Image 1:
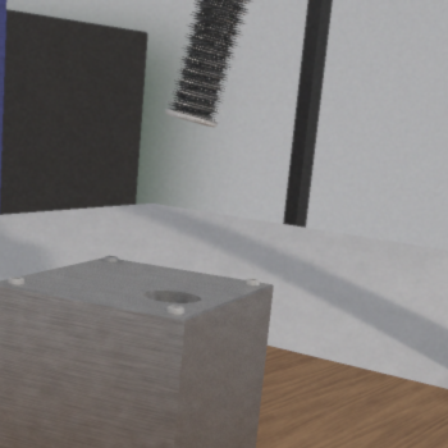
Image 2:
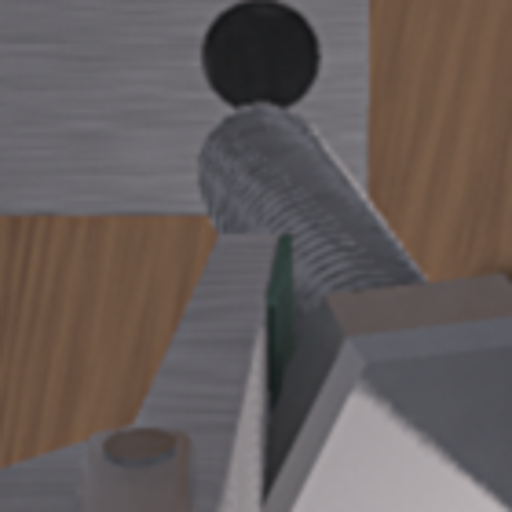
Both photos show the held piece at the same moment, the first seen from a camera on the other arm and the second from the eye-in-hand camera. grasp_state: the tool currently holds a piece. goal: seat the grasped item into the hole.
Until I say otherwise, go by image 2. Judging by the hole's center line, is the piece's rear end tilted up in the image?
yes

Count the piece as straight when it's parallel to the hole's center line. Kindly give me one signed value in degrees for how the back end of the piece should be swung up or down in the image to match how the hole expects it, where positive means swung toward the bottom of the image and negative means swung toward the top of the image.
+3°

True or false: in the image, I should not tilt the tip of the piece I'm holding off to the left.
True

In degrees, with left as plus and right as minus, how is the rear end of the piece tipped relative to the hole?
-10°

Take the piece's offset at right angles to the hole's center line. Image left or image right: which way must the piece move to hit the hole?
Image left
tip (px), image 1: [190, 120]
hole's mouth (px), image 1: [172, 296]
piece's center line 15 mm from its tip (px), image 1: [205, 66]
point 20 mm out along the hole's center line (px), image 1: [177, 229]
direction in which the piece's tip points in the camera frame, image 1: [-0.26, 0.92, 0.29]
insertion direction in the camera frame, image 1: [-0.08, 0.96, 0.27]
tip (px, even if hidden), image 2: [260, 166]
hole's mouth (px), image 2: [260, 56]
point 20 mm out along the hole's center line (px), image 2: [256, 93]
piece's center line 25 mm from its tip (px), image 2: [293, 221]
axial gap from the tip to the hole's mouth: 0.0507 m
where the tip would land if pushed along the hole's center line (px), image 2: [271, 61]
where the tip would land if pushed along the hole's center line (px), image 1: [175, 297]

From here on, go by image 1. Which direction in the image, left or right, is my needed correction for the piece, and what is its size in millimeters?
Left, 1.1 mm

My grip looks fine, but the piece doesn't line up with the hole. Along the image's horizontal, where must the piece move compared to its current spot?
To the left of it.
